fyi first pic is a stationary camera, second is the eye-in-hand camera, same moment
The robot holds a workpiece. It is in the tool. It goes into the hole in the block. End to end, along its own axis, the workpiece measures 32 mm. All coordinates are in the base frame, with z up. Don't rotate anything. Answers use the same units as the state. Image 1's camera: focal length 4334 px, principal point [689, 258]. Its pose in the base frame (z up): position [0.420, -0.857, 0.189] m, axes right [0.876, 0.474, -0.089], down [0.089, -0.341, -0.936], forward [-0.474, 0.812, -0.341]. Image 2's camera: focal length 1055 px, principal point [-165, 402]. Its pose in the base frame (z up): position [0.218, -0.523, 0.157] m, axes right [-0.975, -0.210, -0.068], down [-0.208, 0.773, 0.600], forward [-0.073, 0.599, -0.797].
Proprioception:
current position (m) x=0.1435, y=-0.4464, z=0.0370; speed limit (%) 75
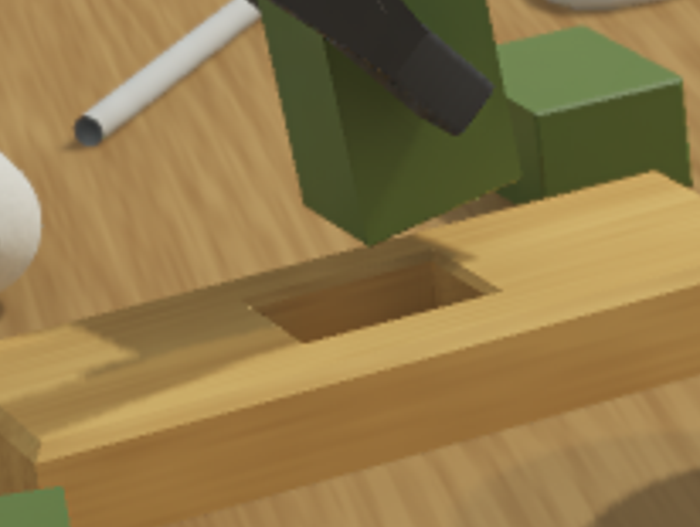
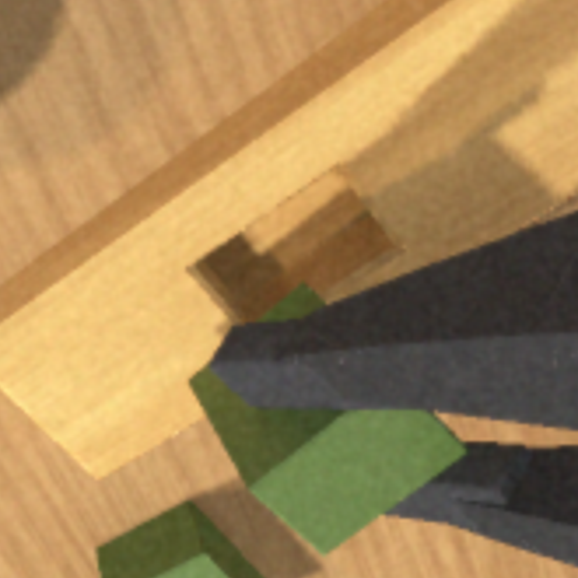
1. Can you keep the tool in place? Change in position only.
x=0.0000, y=0.0000, z=0.0000
